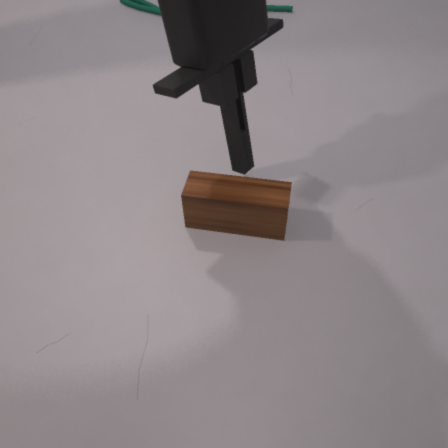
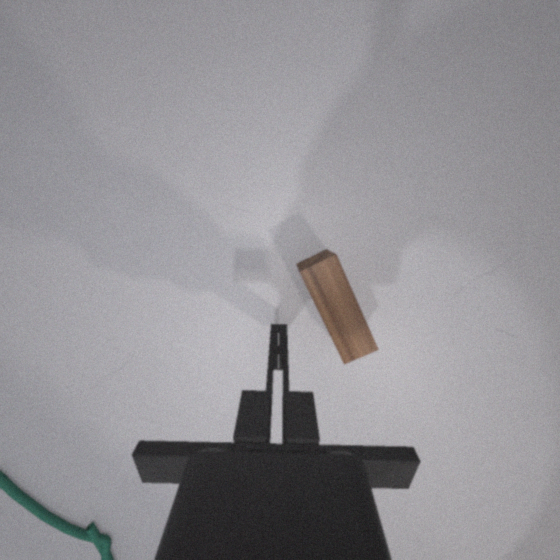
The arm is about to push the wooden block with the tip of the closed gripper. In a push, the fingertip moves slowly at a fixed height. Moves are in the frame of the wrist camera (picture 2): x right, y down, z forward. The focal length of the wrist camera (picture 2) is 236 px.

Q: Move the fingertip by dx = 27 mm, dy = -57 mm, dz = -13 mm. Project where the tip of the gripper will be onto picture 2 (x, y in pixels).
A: (318, 250)

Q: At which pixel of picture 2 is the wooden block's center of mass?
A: (334, 304)

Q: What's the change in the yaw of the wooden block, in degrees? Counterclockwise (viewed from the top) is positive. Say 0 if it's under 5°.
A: -27

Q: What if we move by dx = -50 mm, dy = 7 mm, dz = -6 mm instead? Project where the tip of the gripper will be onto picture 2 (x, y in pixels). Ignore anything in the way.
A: (207, 342)

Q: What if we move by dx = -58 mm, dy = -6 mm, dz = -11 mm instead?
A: (193, 324)

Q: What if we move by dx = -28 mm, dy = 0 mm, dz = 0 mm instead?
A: (240, 330)

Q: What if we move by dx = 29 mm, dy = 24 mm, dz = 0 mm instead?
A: (319, 363)
